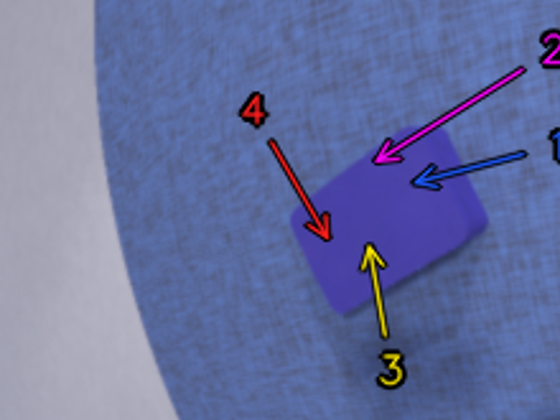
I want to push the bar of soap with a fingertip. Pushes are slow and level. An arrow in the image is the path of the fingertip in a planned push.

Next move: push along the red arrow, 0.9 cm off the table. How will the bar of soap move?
It slides, and turns counterclockwise by about 25° (seen from above).
